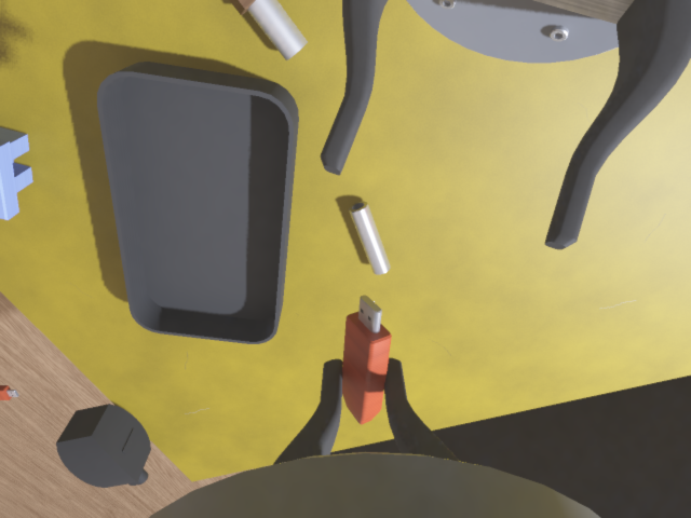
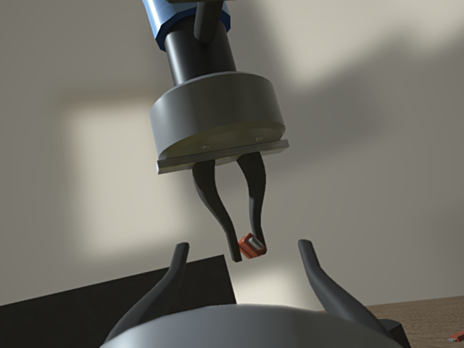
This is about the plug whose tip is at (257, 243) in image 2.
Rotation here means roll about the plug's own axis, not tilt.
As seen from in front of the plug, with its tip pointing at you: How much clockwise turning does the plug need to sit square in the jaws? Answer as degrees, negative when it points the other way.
31

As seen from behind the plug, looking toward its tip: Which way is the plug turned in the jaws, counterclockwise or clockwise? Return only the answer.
Clockwise

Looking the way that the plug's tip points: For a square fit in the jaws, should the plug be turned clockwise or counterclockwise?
Counterclockwise

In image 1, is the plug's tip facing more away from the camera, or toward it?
Toward
